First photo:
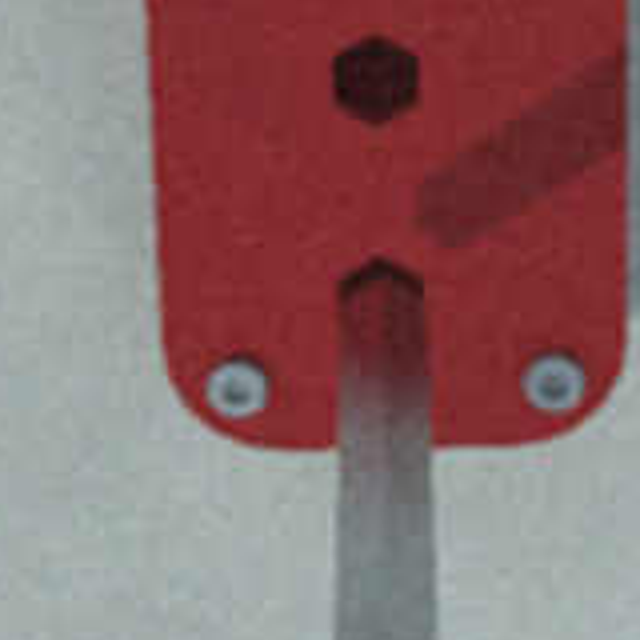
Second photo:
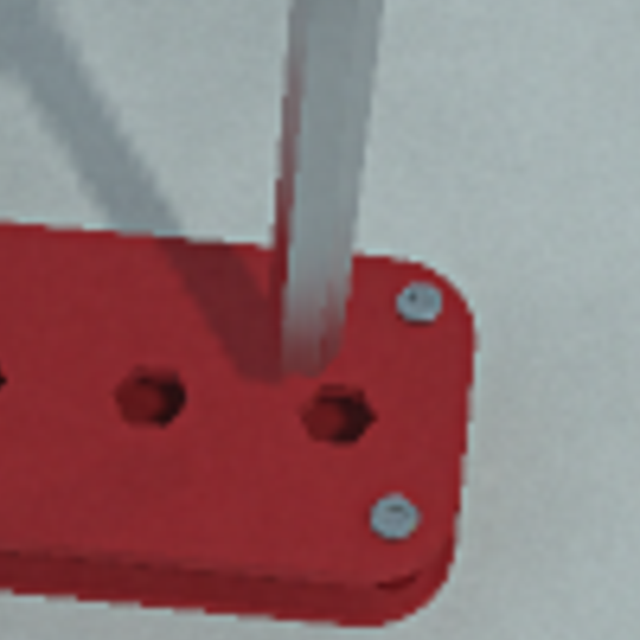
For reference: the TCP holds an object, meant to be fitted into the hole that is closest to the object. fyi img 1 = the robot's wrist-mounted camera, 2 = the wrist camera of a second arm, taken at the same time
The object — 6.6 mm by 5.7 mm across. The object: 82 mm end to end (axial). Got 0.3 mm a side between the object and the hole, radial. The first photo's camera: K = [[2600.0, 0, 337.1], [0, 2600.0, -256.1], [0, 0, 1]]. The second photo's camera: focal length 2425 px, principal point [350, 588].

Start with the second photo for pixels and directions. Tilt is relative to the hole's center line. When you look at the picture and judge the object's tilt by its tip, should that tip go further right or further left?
The tip should go further right.
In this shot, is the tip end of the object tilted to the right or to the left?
It's tilted to the left.
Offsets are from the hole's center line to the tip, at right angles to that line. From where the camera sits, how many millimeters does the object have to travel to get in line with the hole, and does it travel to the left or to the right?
2.9 mm, to the right
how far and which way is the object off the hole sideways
2.9 mm left
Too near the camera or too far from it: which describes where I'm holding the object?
Too far from it.
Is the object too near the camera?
No
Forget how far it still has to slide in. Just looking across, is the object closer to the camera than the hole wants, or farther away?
farther away
